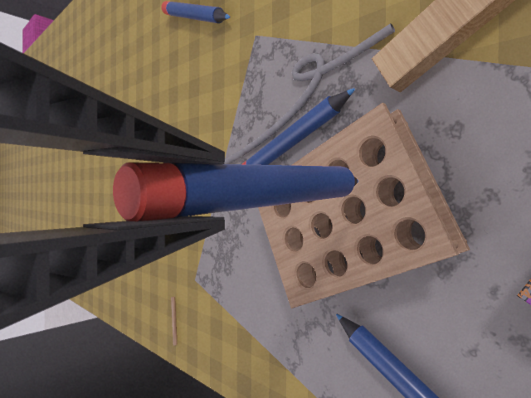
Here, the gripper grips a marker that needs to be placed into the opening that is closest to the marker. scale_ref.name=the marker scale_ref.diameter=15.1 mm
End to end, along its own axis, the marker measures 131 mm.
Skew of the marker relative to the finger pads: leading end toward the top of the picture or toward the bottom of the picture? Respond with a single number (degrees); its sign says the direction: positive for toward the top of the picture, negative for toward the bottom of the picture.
+3
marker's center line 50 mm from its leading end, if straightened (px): (298, 177)
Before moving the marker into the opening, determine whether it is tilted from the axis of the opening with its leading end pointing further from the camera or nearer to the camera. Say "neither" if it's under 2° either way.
further
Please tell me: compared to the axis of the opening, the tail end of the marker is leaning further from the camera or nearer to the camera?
nearer
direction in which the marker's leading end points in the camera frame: [0.63, -0.05, 0.77]
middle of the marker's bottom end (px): (357, 180)
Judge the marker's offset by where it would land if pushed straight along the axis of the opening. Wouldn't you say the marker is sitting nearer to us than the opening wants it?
No
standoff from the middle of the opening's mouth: 28.0 mm
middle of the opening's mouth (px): (388, 192)
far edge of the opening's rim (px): (375, 191)
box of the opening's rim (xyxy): [375, 177, 403, 206]
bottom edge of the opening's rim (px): (388, 206)
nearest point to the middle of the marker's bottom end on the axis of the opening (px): (365, 191)
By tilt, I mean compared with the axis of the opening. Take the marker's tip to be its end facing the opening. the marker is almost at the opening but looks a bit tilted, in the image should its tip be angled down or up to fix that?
its tip should be angled down.
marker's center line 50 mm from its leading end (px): (306, 183)
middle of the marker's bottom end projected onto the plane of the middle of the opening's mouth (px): (381, 182)
